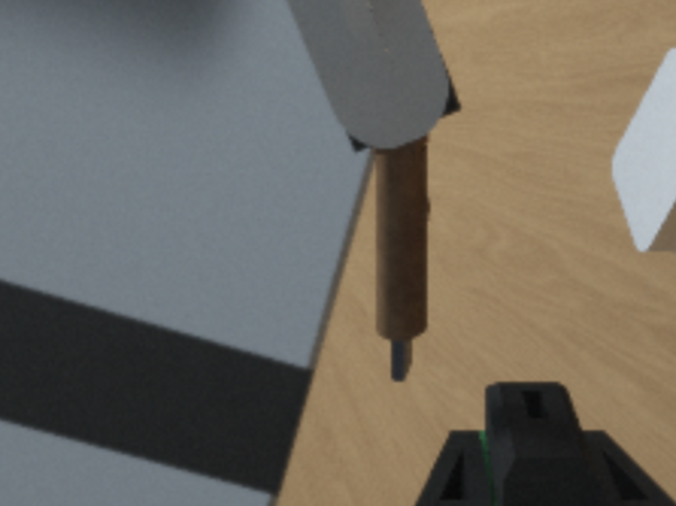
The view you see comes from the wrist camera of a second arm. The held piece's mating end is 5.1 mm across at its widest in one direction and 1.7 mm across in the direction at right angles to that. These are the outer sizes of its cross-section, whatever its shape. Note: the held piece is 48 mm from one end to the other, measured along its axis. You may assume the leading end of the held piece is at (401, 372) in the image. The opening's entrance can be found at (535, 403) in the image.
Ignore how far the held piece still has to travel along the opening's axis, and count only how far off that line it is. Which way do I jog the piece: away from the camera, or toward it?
toward
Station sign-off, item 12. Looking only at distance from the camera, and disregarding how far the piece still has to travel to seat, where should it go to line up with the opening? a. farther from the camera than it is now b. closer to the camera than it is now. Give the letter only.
b
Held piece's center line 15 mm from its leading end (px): (401, 245)
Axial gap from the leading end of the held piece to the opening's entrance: 1.4 mm
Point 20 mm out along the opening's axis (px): (533, 230)
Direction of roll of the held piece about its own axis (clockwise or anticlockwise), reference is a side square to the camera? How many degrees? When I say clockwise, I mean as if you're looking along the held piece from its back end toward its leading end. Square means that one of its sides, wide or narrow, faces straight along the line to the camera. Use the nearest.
Hard to tell from this view: somewhere between 28.0 degrees clockwise and 3.0 degrees anticlockwise. I'd look again from closer, or from another side.
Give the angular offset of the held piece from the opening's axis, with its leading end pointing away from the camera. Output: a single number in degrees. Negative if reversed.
-2.7
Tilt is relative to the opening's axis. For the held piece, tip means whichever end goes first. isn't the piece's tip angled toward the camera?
yes
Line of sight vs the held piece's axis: 66.2 degrees
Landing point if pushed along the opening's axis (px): (401, 383)
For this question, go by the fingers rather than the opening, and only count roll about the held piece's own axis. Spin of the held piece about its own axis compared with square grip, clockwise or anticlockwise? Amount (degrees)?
Can't tell exactly from this view: probably between 34.0 degrees clockwise and 3.0 degrees clockwise. I'd look again from closer, or from another side.
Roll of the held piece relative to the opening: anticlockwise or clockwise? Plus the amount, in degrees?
Hard to tell from this view: somewhere between 32.0 degrees clockwise and 2.0 degrees clockwise. I'd look again from closer, or from another side.
